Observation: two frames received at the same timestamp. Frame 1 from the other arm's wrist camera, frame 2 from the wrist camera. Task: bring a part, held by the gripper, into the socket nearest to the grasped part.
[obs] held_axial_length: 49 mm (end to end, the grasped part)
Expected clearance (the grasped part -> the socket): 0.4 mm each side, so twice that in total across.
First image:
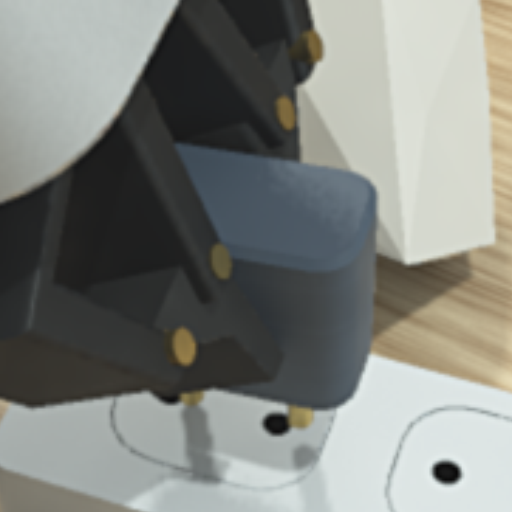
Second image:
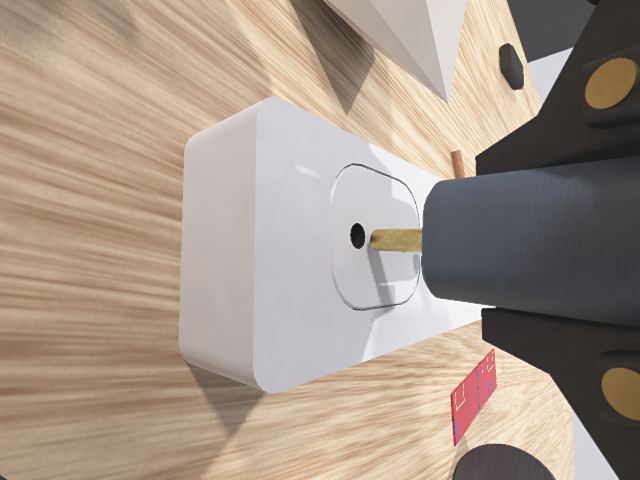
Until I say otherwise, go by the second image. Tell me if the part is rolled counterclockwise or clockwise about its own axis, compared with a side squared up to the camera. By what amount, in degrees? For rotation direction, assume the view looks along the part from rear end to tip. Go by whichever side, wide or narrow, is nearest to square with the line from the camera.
clockwise, 1.7°
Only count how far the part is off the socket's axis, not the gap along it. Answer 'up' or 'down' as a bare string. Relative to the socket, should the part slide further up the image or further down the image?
up
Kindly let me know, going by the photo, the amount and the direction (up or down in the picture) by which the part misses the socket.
Down, 0.8 mm
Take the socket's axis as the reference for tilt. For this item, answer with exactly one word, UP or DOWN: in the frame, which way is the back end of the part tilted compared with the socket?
DOWN
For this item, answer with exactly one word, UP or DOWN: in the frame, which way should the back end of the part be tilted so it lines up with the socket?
UP
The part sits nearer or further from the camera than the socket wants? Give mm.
Further, 3.9 mm.
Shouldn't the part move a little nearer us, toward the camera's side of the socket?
Yes
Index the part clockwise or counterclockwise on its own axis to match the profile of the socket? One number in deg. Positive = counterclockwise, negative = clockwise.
-1.2
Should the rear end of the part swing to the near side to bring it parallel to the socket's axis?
no
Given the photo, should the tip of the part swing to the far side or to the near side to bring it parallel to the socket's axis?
near side
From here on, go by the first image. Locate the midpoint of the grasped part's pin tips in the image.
(245, 408)
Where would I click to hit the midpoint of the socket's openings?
(223, 408)
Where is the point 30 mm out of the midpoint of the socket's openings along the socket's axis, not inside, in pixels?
(231, 286)
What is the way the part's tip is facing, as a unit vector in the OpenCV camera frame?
[0.13, 0.47, 0.87]
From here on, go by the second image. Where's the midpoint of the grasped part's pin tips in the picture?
(401, 241)
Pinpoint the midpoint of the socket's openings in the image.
(383, 239)
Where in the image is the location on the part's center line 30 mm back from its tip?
(565, 244)
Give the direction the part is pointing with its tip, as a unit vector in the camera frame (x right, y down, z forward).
[-0.69, -0.02, 0.73]
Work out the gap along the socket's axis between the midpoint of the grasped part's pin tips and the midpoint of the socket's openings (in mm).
2.2 mm
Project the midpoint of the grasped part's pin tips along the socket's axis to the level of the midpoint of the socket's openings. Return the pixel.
(392, 242)
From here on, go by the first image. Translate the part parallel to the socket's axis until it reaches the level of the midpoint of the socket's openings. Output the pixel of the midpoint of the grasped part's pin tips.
(244, 416)
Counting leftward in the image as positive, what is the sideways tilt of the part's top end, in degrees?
6.1°
